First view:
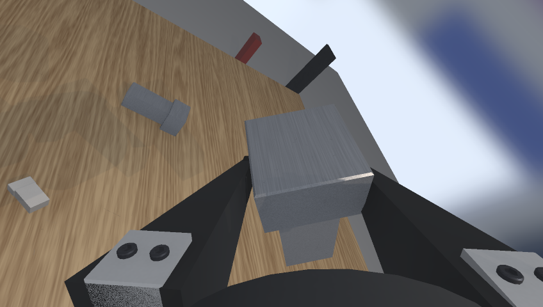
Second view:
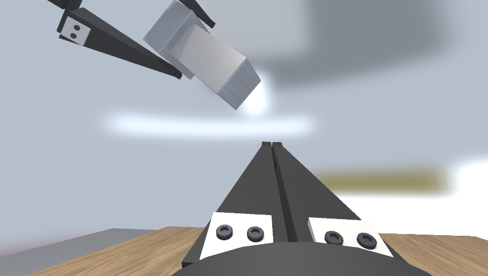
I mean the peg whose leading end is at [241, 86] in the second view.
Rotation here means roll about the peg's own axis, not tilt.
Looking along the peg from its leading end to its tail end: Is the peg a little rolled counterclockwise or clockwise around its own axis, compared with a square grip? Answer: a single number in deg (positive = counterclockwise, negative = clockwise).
-13
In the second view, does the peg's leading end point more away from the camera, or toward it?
Toward
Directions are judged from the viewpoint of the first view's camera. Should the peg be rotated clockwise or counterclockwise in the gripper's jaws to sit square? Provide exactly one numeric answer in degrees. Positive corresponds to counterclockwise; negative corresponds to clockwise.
-13
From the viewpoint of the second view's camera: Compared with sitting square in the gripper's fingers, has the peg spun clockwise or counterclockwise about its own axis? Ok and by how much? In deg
Clockwise, 13°
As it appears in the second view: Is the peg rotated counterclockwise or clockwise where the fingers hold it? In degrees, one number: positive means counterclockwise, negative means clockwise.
-13
